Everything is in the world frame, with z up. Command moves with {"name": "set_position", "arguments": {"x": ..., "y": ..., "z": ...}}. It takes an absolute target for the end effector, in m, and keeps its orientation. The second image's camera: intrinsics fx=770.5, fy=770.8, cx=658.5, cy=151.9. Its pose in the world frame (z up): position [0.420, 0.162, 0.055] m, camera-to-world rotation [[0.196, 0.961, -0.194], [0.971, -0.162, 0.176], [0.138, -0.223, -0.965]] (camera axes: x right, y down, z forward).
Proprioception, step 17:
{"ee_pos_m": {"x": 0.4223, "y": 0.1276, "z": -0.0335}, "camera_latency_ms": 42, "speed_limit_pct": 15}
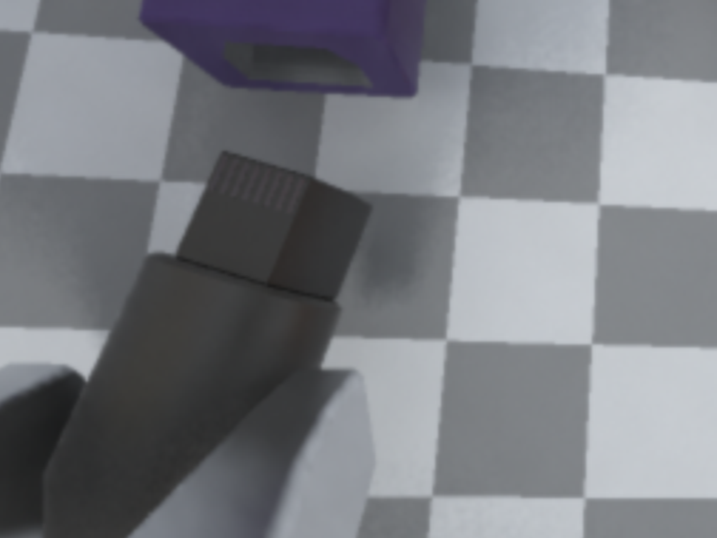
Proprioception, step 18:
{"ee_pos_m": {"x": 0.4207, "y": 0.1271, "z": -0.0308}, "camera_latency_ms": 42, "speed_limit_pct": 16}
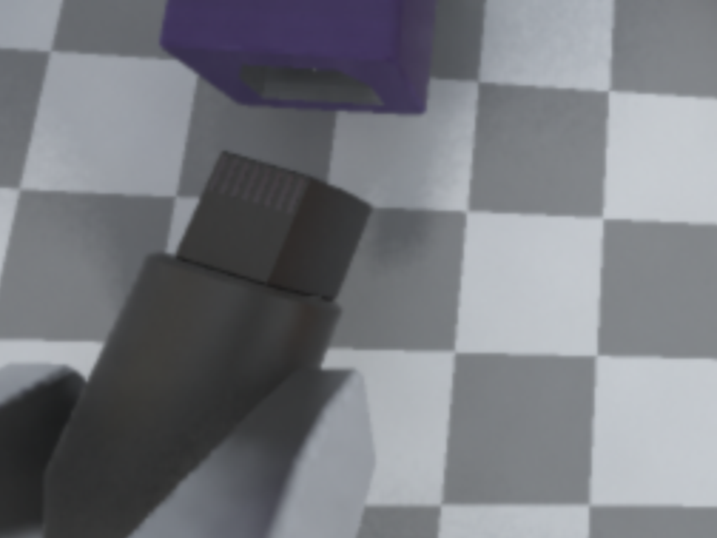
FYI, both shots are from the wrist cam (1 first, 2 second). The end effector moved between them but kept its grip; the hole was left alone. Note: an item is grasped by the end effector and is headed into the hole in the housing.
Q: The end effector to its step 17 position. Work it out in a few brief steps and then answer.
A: Now at {"x": 0.4207, "y": 0.1271, "z": -0.0308}
Move by {"x": 0.0016, "y": 0.0005, "z": -0.0027}
x: 0.4207 + 0.0016 = 0.4223
y: 0.1271 + 0.0005 = 0.1276
z: -0.0308 - 0.0027 = -0.0335
Final answer: {"name": "set_position", "arguments": {"x": 0.4223, "y": 0.1276, "z": -0.0335}}
